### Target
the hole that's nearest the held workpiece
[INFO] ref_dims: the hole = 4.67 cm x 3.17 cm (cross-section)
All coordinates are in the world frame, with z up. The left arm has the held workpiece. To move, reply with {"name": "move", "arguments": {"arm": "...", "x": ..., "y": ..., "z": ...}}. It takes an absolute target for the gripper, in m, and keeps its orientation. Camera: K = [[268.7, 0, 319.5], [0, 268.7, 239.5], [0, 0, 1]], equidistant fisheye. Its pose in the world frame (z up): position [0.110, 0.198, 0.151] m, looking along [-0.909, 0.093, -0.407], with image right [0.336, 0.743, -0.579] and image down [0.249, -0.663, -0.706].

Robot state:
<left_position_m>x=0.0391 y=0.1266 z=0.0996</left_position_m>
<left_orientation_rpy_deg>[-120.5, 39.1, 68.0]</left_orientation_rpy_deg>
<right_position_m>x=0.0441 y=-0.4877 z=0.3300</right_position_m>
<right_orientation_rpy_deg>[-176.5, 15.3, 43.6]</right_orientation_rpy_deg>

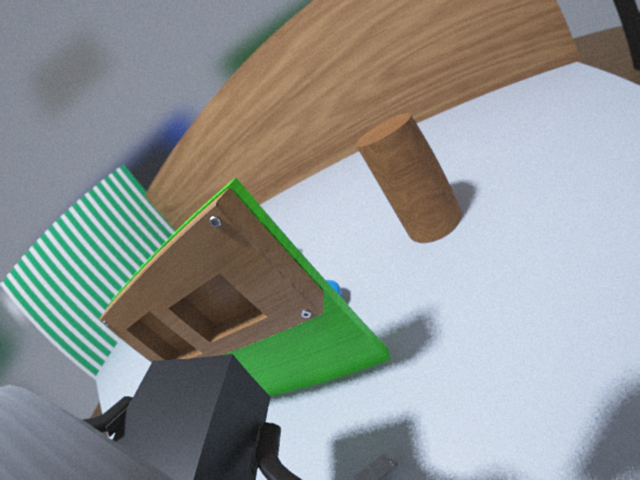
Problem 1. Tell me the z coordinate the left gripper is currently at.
0.0996
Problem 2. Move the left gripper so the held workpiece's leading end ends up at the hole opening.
{"name": "move", "arguments": {"arm": "left", "x": 0.0036, "y": 0.1371, "z": 0.1058}}
